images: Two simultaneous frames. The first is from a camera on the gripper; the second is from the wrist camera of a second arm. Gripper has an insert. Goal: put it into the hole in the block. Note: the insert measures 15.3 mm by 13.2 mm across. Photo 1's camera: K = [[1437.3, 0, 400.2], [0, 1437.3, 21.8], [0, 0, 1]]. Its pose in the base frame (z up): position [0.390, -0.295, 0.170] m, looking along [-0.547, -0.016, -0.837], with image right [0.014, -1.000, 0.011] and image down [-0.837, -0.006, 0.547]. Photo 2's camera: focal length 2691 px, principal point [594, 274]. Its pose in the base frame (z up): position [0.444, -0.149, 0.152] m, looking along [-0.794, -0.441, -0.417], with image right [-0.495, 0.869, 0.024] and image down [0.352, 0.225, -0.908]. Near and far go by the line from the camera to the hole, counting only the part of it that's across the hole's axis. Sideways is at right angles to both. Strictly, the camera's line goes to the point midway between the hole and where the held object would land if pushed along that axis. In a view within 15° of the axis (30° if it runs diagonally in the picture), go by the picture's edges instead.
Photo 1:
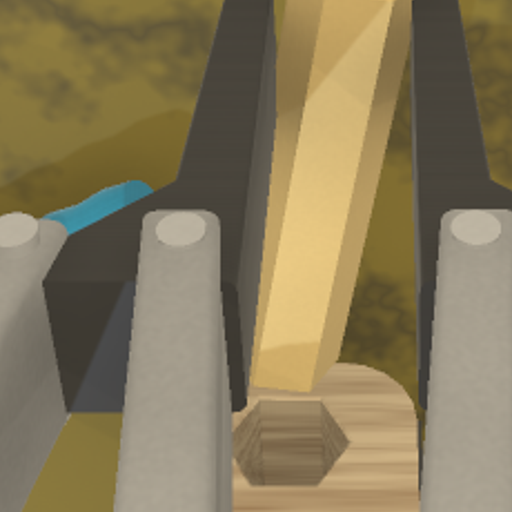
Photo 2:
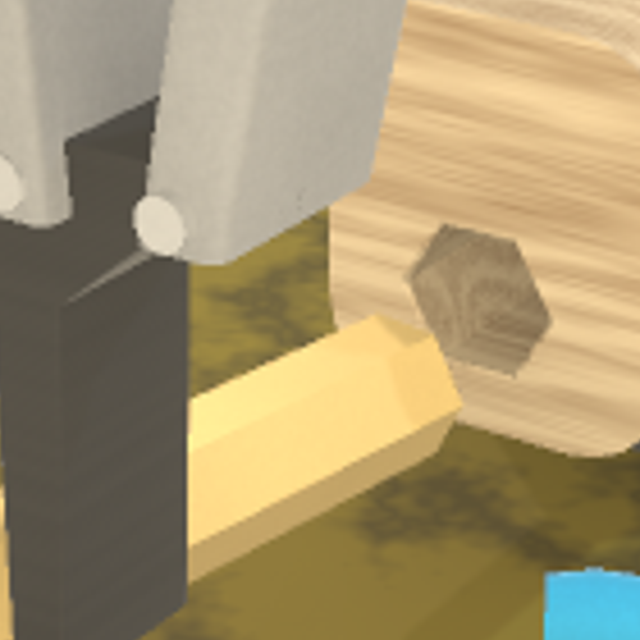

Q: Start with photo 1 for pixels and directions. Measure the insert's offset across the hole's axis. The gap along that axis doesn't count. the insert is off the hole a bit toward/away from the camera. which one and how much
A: away, 3.6 mm
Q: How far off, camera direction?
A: 3.6 mm too far from the camera.
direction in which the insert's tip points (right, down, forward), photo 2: [0.63, -0.31, 0.71]
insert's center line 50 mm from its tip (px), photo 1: [339, 68]
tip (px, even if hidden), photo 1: [282, 358]
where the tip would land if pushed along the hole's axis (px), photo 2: [479, 333]
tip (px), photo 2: [413, 379]
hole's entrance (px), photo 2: [476, 302]
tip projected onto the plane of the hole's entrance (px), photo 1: [285, 420]
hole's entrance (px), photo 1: [287, 439]
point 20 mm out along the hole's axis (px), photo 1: [282, 338]
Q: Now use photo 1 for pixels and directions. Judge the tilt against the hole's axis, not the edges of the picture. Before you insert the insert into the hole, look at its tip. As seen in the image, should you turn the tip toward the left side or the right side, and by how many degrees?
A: The right side, 10 degrees
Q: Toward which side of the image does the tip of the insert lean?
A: Left
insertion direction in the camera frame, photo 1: [-0.01, 0.84, 0.55]
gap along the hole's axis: 12.6 mm
